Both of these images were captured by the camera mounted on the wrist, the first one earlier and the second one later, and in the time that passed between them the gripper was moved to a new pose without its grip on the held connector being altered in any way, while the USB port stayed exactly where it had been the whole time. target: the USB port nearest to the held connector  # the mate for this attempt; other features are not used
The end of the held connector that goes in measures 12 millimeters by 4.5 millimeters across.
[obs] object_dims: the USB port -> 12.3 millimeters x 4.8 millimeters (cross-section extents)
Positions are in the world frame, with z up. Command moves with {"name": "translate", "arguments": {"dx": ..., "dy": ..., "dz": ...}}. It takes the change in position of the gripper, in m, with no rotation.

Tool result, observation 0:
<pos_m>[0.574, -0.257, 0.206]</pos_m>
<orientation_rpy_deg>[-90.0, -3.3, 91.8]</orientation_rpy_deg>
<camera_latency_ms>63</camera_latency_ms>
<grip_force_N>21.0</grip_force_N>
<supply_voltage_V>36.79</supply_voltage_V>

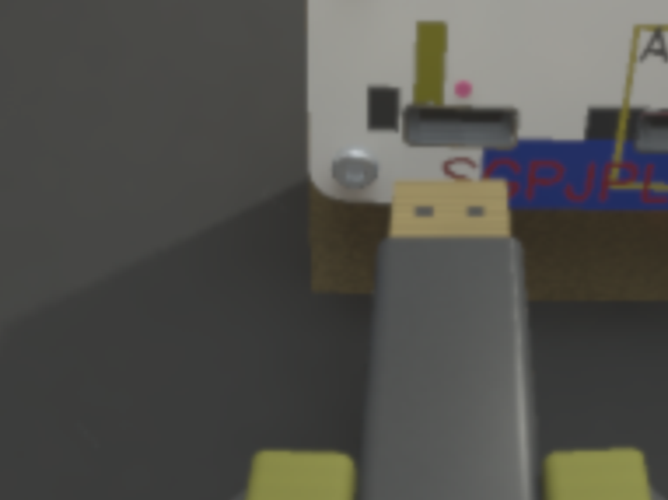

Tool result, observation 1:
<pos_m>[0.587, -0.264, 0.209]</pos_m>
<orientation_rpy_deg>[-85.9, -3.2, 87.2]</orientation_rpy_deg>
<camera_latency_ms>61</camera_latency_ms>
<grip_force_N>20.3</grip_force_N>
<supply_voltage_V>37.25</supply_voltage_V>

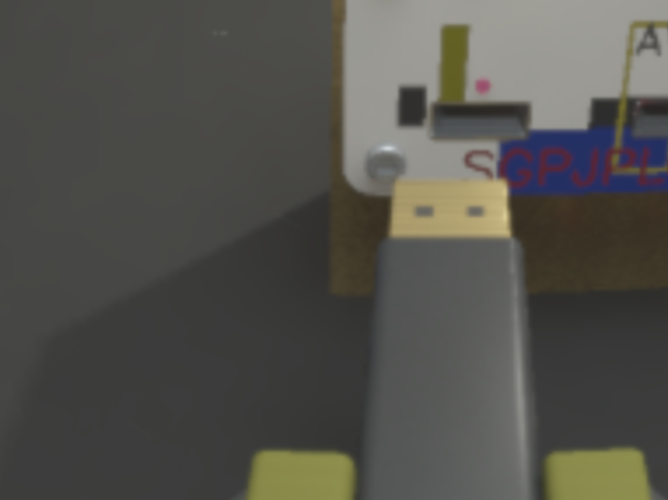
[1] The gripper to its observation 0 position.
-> {"name": "translate", "arguments": {"dx": -0.013, "dy": 0.007, "dz": -0.003}}
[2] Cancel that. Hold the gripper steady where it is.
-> {"name": "translate", "arguments": {"dx": 0.000, "dy": 0.000, "dz": 0.000}}
